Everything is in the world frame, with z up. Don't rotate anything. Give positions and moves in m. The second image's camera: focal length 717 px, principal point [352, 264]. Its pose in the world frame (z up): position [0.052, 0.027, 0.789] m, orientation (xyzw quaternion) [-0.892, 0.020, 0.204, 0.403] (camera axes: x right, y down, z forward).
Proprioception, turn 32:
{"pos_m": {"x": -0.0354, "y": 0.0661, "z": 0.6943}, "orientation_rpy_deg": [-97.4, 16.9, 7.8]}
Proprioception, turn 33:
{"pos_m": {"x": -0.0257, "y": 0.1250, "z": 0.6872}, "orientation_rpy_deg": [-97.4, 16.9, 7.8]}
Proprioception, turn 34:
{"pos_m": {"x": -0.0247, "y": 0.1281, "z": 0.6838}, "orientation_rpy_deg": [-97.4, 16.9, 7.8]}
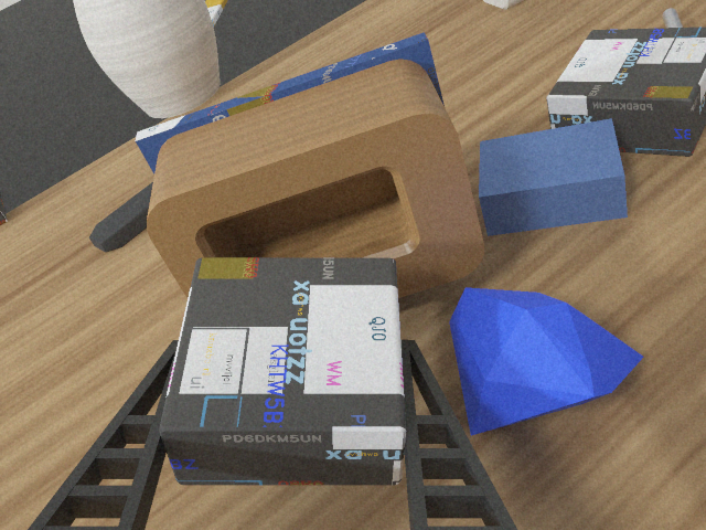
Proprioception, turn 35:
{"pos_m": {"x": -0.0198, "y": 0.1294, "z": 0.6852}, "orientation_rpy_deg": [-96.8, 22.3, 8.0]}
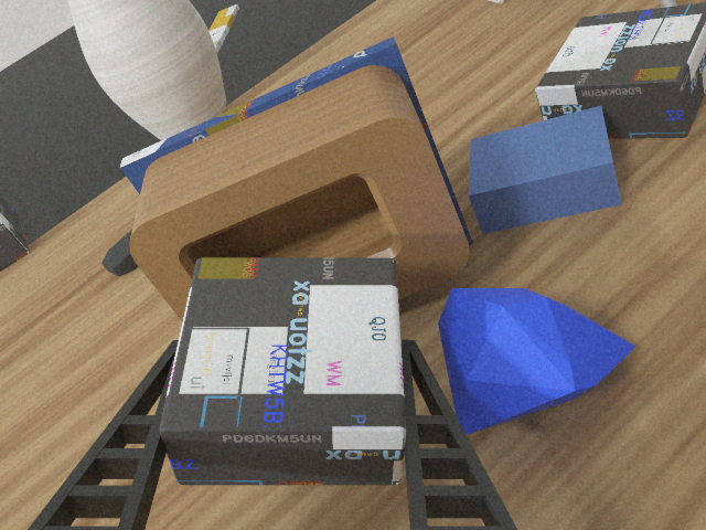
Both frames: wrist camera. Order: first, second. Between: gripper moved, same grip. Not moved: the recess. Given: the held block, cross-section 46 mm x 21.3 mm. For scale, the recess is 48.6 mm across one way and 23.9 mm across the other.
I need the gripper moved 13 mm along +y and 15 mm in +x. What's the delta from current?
{"x": 0.0150, "y": 0.0130, "z": 0.0000}
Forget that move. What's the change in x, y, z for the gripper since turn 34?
{"x": 0.0049, "y": 0.0013, "z": 0.0014}
